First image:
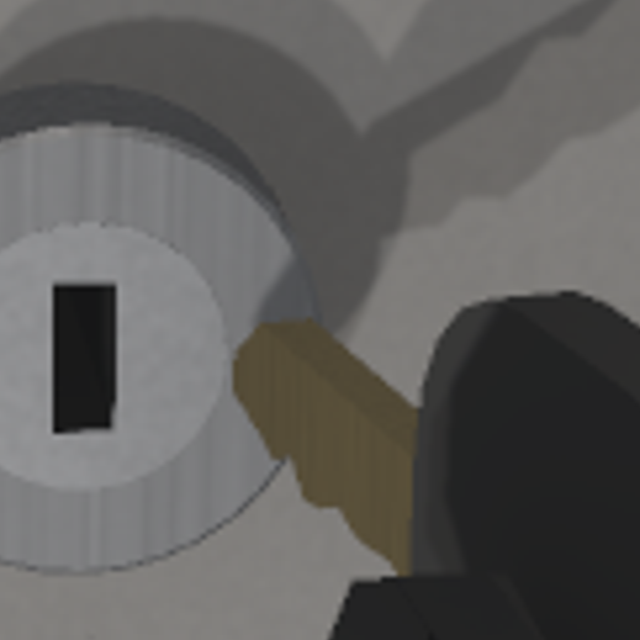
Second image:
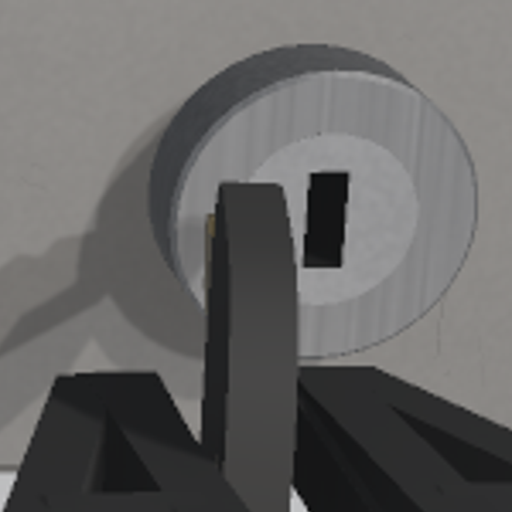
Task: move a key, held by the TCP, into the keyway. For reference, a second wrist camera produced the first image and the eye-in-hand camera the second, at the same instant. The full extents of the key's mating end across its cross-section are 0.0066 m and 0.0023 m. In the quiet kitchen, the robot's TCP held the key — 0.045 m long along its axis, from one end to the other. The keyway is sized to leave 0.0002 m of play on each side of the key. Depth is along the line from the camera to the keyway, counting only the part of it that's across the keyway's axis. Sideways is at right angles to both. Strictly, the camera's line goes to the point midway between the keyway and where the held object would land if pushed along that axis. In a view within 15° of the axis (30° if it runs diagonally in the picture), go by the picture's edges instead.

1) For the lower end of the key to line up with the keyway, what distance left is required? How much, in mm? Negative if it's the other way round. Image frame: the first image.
6.9
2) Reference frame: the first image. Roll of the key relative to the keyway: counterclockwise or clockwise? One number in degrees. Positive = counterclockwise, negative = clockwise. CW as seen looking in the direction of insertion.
0
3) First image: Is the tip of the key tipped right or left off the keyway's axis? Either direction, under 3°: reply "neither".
left
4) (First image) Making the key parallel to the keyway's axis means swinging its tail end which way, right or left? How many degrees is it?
left, 11°
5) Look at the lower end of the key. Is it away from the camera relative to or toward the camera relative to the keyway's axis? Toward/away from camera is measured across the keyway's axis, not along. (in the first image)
away
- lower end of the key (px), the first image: (258, 369)
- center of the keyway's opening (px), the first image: (84, 357)
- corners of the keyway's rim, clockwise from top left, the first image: (53, 282), (116, 281), (114, 431), (52, 432)
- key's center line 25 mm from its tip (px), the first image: (504, 595)
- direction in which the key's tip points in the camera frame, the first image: [-0.23, -0.31, 0.92]
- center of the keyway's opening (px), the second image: (325, 219)
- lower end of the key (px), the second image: (222, 227)
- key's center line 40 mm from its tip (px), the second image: (248, 491)
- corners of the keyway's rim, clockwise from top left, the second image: (309, 172), (349, 171), (341, 267), (301, 268)
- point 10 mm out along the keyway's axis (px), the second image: (371, 273)
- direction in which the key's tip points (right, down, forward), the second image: [0.20, -0.32, 0.93]
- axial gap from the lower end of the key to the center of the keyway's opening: 1.5 mm
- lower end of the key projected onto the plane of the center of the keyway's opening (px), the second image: (217, 220)
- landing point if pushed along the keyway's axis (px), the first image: (252, 356)
